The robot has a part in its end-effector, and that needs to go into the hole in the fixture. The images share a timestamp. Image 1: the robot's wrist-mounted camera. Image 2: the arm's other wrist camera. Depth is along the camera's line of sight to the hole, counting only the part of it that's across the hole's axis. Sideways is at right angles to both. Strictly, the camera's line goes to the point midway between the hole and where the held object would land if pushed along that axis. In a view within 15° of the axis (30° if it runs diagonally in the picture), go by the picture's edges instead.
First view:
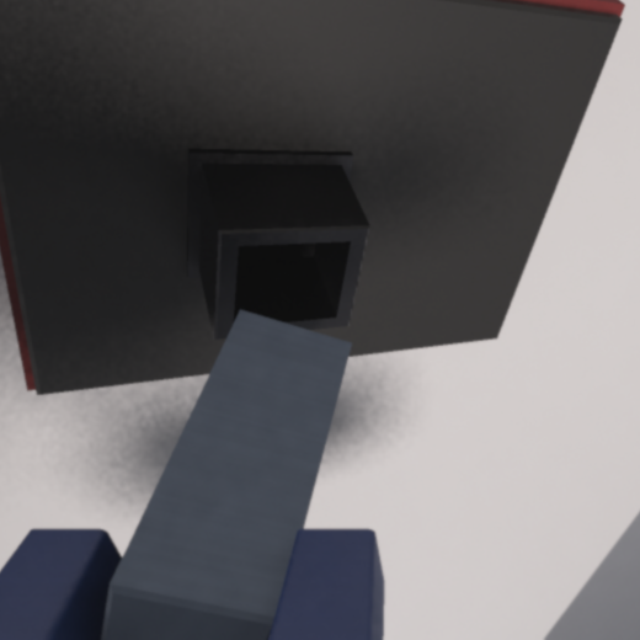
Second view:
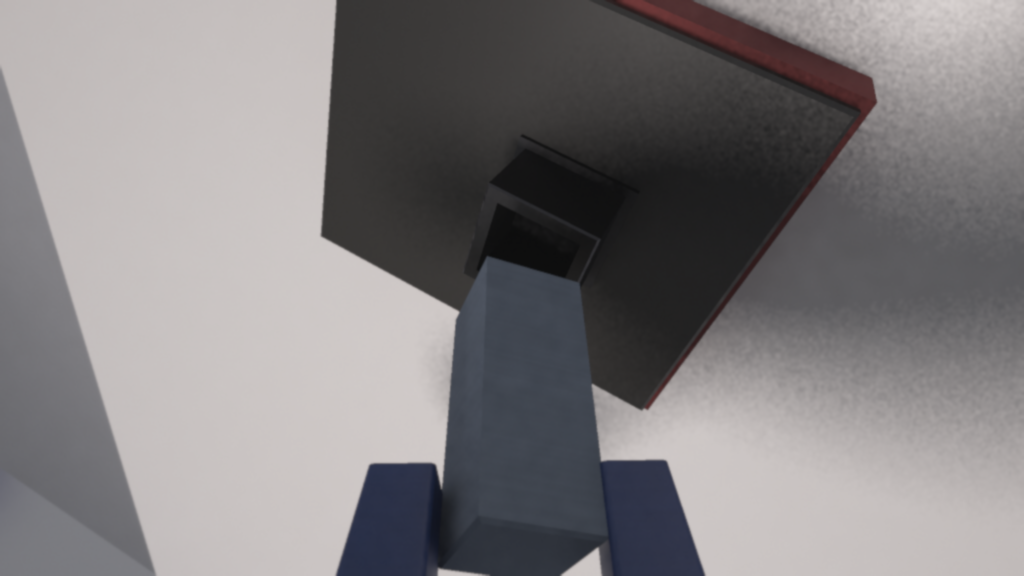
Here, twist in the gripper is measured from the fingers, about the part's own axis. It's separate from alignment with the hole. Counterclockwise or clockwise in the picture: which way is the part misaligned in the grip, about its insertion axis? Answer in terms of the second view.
clockwise

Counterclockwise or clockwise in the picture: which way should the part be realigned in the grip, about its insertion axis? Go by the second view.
counterclockwise

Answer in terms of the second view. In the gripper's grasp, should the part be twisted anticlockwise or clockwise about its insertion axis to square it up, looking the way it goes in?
Anticlockwise

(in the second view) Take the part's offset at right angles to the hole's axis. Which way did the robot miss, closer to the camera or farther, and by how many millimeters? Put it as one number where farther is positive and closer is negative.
-3.3 mm

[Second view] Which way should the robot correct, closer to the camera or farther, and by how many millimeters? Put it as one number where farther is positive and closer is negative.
+3.3 mm

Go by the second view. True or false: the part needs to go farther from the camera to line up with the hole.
True

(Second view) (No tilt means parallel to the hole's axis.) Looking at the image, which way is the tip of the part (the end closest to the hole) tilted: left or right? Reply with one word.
left

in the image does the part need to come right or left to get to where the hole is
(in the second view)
left

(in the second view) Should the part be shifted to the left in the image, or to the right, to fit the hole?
It should be shifted to the left.

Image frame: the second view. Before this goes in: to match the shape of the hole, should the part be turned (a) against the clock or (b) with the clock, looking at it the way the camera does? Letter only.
a

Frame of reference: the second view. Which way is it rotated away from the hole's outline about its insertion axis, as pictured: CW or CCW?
CW

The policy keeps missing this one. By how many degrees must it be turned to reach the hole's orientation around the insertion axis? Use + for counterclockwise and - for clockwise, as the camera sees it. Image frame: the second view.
6.9°
